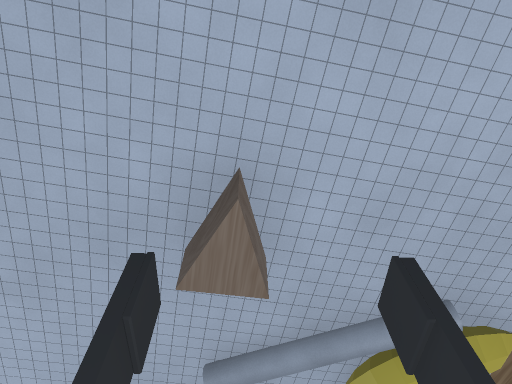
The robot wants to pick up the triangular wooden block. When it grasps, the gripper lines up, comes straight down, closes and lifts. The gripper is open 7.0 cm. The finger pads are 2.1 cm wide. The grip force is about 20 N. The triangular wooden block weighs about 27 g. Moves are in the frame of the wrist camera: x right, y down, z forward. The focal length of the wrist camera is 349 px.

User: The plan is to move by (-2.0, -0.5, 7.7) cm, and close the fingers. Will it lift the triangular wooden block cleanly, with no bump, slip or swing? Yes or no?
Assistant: Yes

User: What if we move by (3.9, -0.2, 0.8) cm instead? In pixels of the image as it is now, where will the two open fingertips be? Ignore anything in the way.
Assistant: (282, 264) and (489, 268)

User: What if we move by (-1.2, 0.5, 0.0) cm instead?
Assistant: (118, 294) and (345, 297)

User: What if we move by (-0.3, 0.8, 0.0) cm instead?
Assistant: (148, 305) and (374, 308)

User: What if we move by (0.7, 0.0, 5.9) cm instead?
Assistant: (207, 247) and (353, 250)

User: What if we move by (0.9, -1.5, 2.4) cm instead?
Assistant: (199, 222) and (384, 225)

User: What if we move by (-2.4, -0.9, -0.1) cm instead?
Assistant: (78, 250) and (307, 254)
